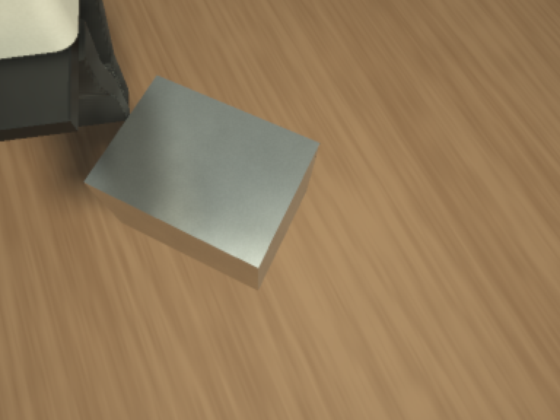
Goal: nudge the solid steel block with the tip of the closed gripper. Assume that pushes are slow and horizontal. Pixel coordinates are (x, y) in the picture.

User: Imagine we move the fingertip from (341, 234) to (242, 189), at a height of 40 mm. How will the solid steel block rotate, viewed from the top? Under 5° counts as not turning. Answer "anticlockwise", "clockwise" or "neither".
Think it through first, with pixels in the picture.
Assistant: In the picture, it goes mostly left.
The center of mass is at (209, 187). Projected to the push's height, it's at (205, 173).
The push's line passes through the center of mass.
Pushing left, through the center of mass, slides it with almost no turn.
Answer: neither
